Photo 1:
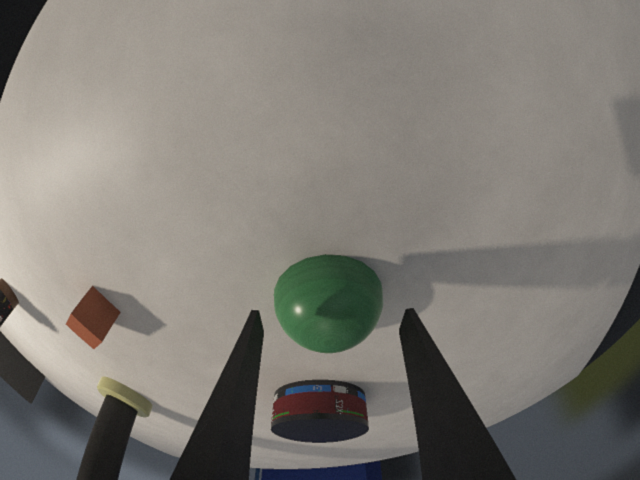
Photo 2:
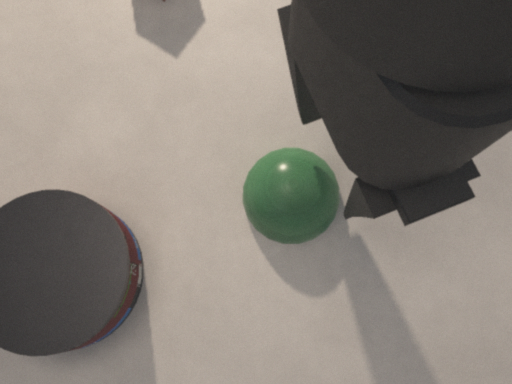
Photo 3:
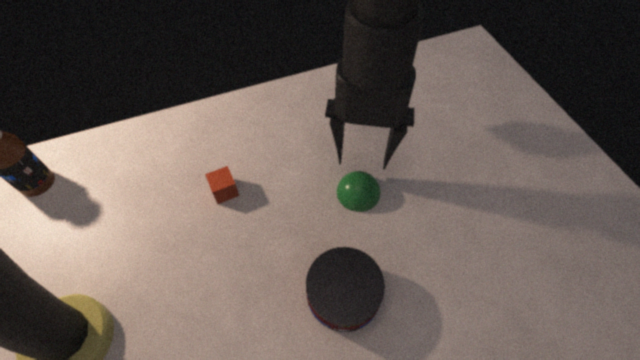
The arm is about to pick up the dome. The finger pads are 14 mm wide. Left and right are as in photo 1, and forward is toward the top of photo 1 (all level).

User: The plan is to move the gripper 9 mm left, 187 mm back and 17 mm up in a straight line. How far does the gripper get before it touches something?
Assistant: All the way
